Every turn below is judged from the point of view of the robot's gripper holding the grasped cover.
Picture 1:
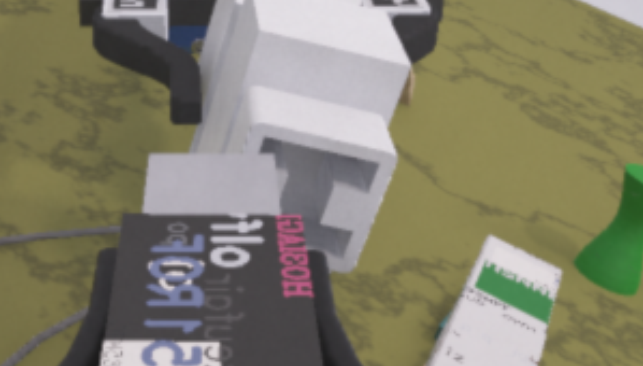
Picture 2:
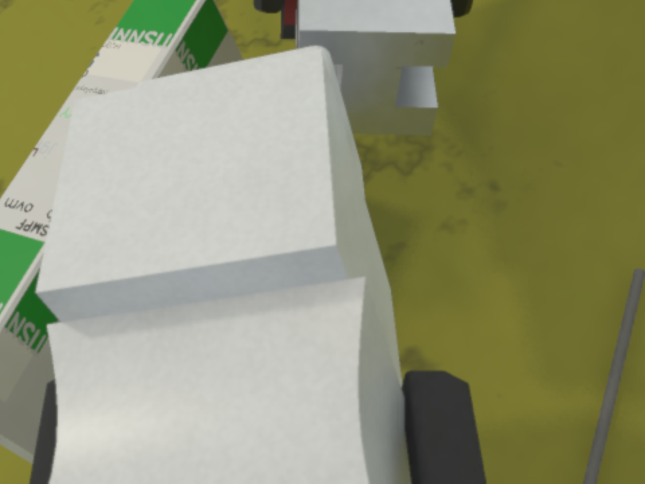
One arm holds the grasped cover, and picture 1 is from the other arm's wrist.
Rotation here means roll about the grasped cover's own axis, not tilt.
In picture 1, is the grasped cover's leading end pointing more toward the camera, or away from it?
toward
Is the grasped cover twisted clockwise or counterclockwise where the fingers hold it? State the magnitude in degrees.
counterclockwise, 15.4°
